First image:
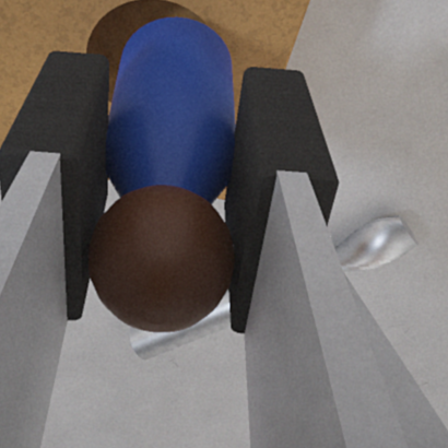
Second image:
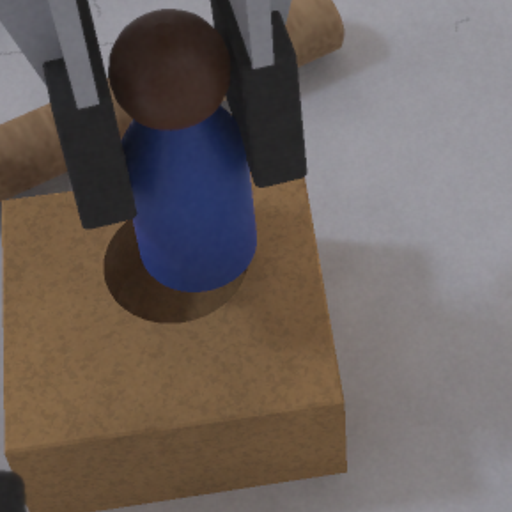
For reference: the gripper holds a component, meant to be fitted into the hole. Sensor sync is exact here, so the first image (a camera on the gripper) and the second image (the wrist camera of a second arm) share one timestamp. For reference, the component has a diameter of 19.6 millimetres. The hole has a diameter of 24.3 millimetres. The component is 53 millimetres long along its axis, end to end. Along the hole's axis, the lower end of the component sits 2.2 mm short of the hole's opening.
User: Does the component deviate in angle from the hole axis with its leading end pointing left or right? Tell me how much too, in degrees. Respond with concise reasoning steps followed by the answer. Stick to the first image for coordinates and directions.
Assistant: Leading end at (176, 67)
50 mm back along its center line: (158, 293)
If it were straight, that would be at (158, 293)
The difference has a component of 0.0 px right
At about 8.79 px/mm, that's 0.0 / 8.79 = 0.0 mm
Its rear end leans asin(0.0 / 50) = 0° that way
Answer: 0°
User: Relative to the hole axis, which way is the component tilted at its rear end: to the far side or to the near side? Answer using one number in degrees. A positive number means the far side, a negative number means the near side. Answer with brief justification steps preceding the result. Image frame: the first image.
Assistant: Leading end at (176, 67)
50 mm back along its center line: (158, 293)
If it were straight, that would be at (158, 293)
The difference has a component of 0.0 px to the near side
At about 5.56 px/mm, that's 0.0 / 5.56 = 0.0 mm
Its rear end leans asin(0.0 / 50) = 0° that way
Answer: 0
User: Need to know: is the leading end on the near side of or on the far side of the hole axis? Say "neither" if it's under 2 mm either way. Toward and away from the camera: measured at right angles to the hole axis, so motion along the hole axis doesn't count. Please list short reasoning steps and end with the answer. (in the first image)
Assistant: The first image: leading end at (176, 67), hole at (153, 62)
The second image: leading end at (198, 243), hole at (175, 260)
Let g be the gap along the axis, d the offset away from the first image's camera, and s the offset to the right in the first image
s ≈ 4.2 mm
In the first image it looks 0.3 mm out along the axis: 0.5 g + 0.86 d - 0.03 s = 0.3
In the second image it looks 2.0 mm out along the axis: 0.56 g - 0.83 d + 0.01 s = 2.0
Solving: g = 2.3 mm, d = -0.8 mm
Answer: neither
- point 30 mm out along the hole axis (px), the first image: (138, 169)
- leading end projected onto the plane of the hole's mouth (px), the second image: (199, 251)
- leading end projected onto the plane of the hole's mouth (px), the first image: (176, 61)
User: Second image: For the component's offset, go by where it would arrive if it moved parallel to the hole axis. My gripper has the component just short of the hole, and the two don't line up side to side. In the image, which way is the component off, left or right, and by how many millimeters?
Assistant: Right, 4.2 mm
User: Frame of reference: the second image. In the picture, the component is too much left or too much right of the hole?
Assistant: Too much right
